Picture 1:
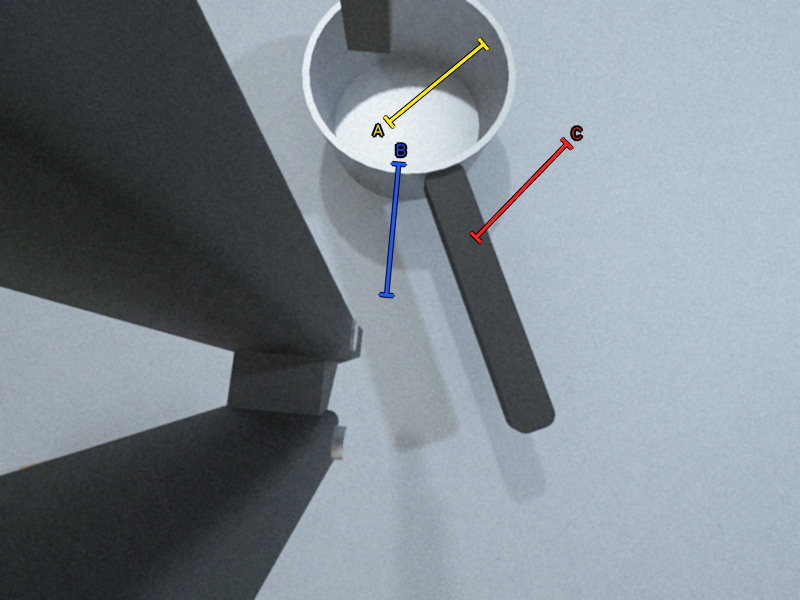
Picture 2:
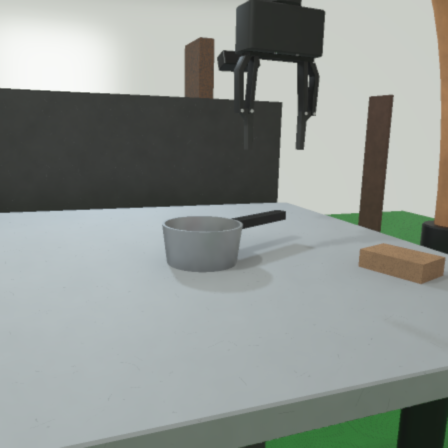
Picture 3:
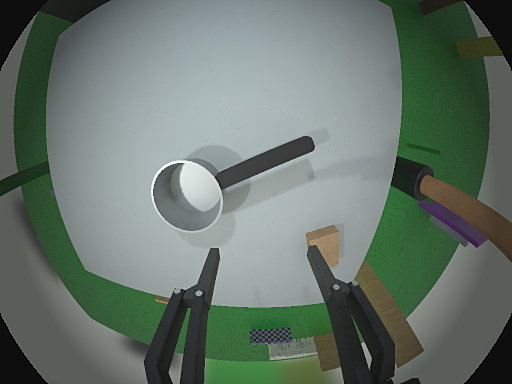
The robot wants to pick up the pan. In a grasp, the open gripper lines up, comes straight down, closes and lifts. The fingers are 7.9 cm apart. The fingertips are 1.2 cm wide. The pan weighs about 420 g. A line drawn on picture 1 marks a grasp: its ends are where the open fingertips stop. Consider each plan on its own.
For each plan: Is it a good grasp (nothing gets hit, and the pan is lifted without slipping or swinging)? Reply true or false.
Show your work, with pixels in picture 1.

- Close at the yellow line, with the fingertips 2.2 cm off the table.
Open fingertips: (389, 121) and (483, 44)
Way in: clear.
The fingers overlap it by 3.4 cm from their tips.
Width at the pads: 0.7 cm
Once gripped, the pads press on it about 5° from head-on.
Weight: about 420 g
Center of mass: (413, 124), 5.9 cm horizontally from the middle of where it's gripped
The pads can hold that.
Answer: true

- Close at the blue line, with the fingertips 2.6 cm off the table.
Open fingertips: (386, 295) and (398, 164)
Way in: clear.
The fingers overlap it by 3.1 cm from their tips.
Width at the pads: 0.7 cm
Once gripped, the pads press on it head-on.
Weight: about 420 g
Center of mass: (413, 124), 4.3 cm horizontally from the middle of where it's gripped
The pads can hold that.
Answer: true
